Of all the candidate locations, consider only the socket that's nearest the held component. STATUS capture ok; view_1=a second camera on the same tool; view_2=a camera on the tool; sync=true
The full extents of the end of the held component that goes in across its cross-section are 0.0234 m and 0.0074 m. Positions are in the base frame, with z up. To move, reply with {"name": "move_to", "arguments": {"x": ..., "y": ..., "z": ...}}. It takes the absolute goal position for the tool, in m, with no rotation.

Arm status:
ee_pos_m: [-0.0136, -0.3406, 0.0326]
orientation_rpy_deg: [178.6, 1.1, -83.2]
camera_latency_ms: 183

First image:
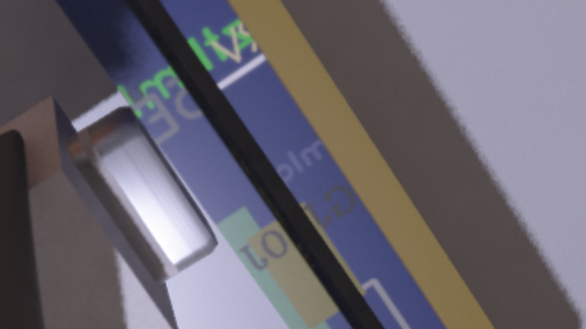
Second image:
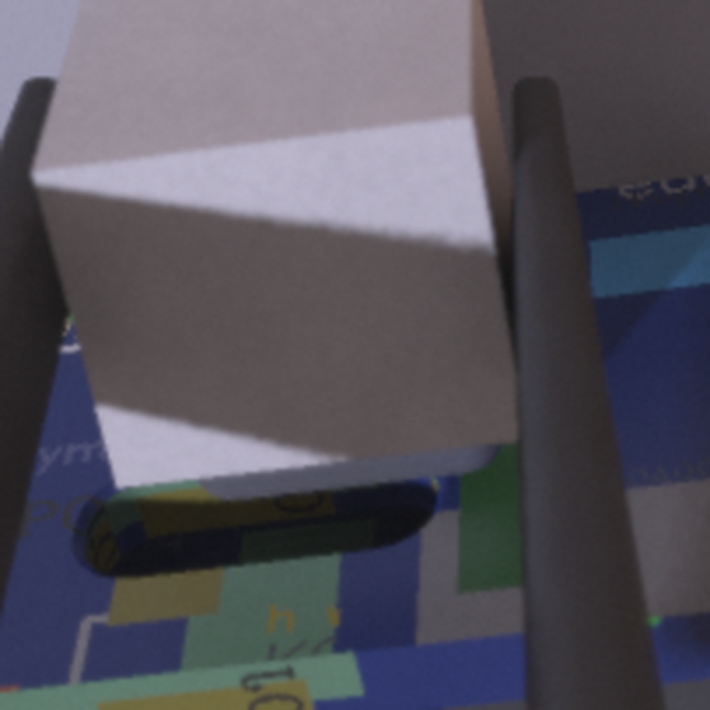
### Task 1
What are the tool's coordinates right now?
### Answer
[-0.0136, -0.3406, 0.0326]

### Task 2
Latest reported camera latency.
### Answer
183 ms
